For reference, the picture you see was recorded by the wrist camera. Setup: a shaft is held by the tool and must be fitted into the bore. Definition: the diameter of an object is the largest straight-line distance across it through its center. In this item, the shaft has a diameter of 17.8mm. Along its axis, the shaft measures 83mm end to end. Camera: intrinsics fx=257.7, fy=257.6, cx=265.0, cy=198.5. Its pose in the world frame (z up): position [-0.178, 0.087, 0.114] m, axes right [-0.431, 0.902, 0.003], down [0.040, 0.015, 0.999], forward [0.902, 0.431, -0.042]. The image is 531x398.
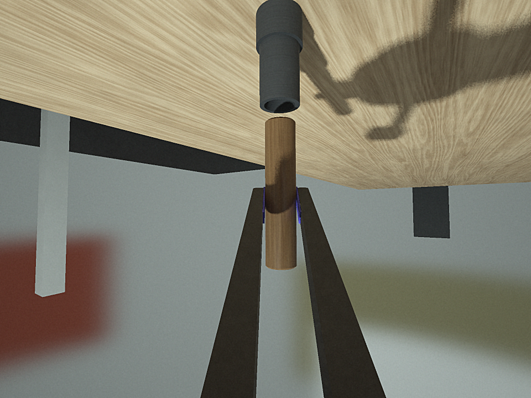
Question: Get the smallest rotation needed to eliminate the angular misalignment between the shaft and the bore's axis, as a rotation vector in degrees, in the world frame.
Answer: [0, 0, 0]
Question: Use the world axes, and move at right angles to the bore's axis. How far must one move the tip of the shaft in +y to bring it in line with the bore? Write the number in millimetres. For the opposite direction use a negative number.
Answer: -0.2
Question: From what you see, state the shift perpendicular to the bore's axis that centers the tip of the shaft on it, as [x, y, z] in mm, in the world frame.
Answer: [0.0, -0.2, 0.0]
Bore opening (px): (279, 105)
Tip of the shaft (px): (280, 121)
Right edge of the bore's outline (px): (295, 105)
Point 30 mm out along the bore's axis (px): (279, 157)
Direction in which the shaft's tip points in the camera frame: [0.00, -1.00, 0.04]
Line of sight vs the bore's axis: 68°
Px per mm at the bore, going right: 1.7
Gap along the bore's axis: 9.3 mm
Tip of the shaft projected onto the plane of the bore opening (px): (280, 105)
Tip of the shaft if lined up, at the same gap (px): (279, 121)
